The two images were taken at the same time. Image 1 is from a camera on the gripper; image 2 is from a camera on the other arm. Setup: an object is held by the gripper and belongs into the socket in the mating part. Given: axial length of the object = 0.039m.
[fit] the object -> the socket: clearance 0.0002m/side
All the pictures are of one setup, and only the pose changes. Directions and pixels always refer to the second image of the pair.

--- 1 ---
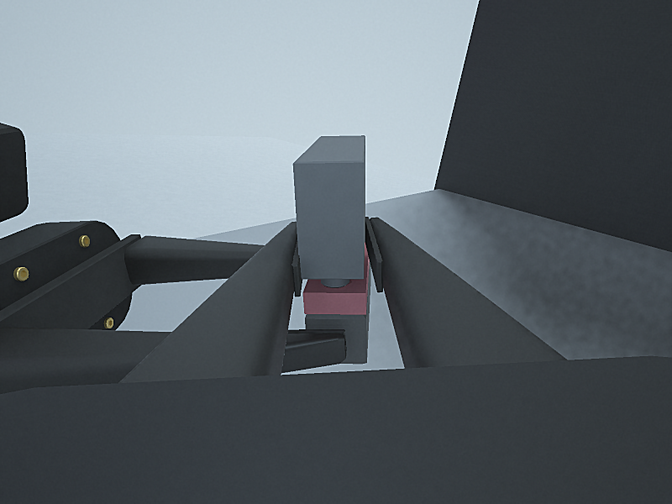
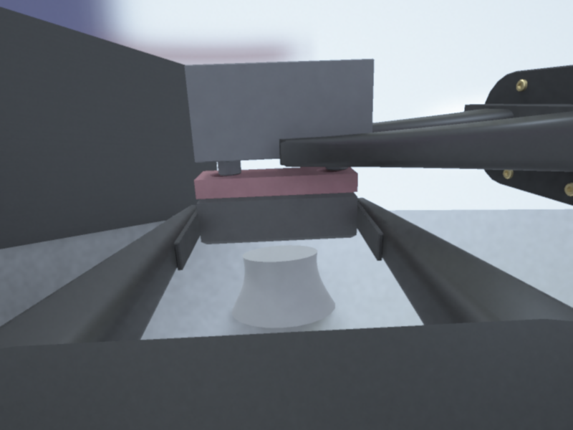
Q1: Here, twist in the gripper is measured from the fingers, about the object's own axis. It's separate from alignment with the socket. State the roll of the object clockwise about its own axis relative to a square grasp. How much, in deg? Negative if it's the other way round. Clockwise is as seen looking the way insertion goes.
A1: 5
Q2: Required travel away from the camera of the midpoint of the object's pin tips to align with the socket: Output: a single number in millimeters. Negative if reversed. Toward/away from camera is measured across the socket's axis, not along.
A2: 0.8
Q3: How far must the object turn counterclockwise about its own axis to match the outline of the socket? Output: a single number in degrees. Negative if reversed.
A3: -1
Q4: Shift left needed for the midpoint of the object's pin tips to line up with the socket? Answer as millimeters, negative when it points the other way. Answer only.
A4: 2.9
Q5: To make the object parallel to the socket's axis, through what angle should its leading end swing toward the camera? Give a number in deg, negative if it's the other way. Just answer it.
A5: -1
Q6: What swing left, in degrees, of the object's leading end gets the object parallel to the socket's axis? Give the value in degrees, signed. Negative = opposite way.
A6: 0
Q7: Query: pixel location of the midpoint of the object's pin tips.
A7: (283, 171)
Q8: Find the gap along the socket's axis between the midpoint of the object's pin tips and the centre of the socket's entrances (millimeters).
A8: 0.2

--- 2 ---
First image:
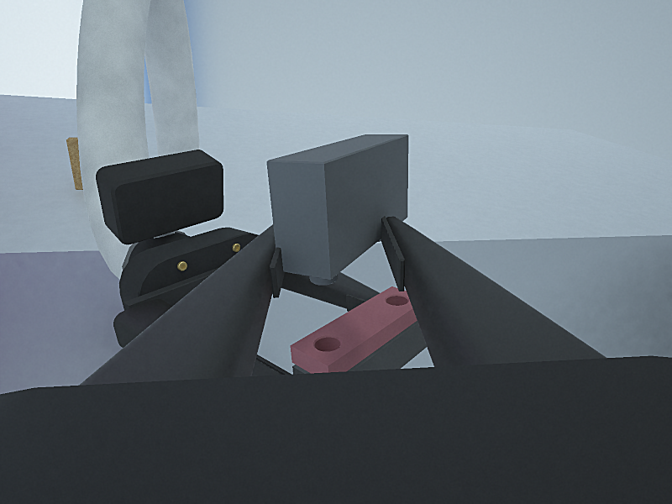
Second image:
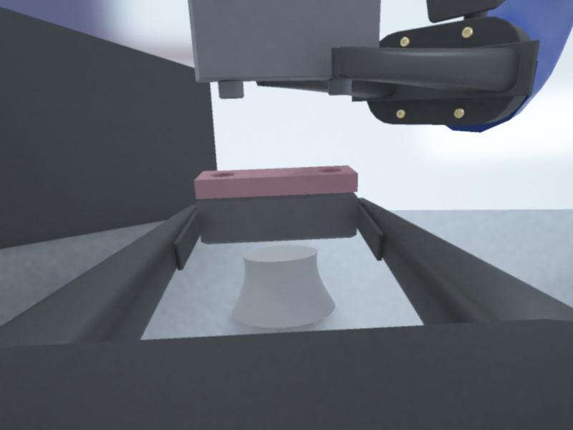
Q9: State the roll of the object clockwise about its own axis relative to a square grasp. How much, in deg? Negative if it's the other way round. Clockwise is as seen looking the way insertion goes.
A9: 29
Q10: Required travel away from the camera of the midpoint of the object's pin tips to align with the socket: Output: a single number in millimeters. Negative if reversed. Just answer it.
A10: -0.1
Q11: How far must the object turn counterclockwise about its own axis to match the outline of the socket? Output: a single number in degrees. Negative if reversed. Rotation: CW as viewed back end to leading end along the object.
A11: -15
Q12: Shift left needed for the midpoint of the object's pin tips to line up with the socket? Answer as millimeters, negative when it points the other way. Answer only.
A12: 5.5
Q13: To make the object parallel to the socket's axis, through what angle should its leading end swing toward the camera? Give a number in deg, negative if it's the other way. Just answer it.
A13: 0
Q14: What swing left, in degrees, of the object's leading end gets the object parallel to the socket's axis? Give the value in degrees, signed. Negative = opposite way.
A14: 0
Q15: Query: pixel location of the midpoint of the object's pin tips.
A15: (288, 96)
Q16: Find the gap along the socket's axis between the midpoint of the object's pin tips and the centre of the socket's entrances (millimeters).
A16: 27.8

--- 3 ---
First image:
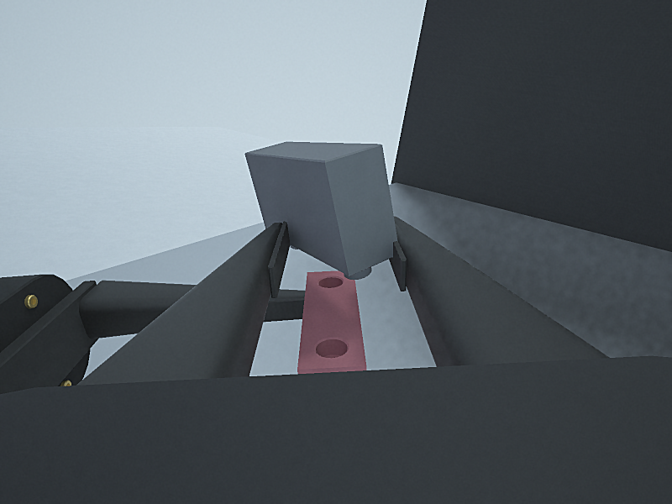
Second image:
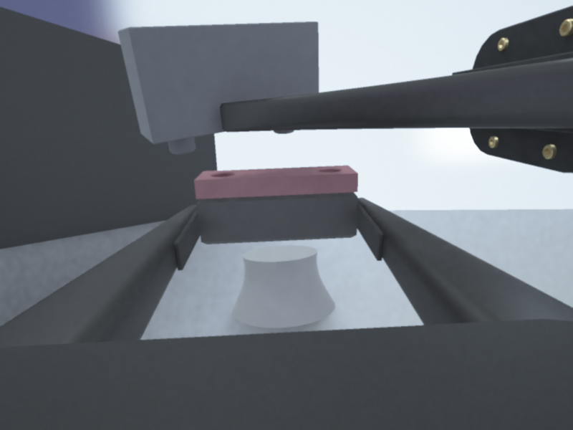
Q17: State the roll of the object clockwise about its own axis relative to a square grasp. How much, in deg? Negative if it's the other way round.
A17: -29
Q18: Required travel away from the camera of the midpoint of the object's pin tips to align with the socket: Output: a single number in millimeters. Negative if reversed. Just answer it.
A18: 0.1
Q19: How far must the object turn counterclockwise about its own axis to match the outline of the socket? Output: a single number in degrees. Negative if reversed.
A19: -29
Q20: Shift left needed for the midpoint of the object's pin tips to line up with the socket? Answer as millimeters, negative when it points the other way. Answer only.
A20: -14.3
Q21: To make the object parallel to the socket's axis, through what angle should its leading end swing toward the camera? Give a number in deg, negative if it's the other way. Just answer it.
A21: 9
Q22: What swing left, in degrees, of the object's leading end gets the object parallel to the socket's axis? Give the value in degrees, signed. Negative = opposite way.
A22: 2
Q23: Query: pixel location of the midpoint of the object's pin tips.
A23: (237, 140)
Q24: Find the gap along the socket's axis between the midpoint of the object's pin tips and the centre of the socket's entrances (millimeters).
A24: 12.7

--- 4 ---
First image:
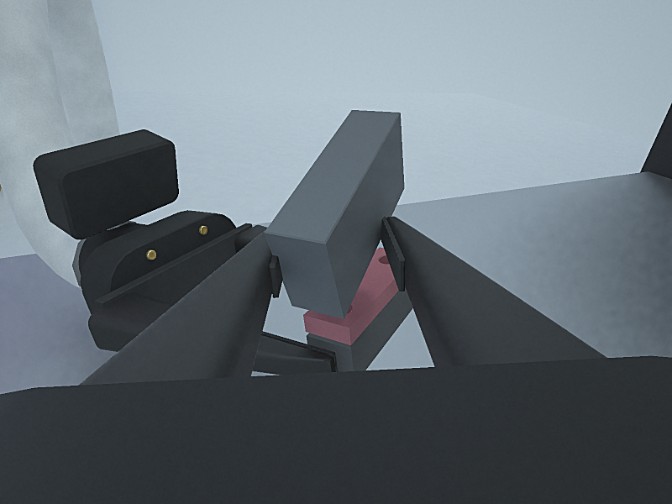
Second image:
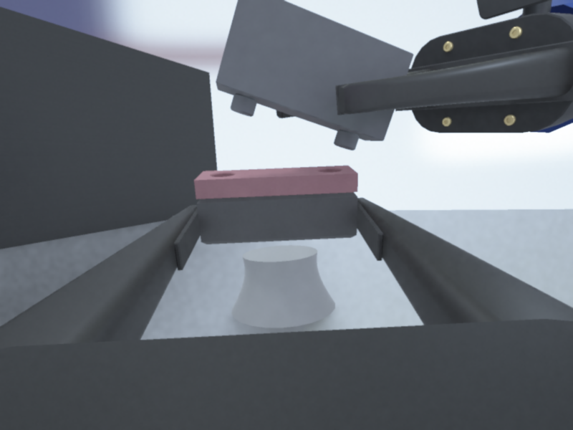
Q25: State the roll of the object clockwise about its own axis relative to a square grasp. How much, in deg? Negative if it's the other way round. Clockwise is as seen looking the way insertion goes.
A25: 25
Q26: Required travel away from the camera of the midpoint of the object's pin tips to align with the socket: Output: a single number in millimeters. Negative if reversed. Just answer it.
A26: -0.9
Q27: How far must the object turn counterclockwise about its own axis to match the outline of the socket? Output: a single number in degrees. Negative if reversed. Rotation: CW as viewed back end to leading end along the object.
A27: -6
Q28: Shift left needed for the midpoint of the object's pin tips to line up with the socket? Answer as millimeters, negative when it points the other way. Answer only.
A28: 7.4
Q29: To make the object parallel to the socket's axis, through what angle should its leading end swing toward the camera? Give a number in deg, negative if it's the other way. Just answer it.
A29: -8
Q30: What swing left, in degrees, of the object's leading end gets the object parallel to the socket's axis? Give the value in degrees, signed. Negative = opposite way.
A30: -20
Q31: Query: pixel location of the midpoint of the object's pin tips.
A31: (294, 131)
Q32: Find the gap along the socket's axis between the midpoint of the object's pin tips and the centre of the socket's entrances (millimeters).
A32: 15.3
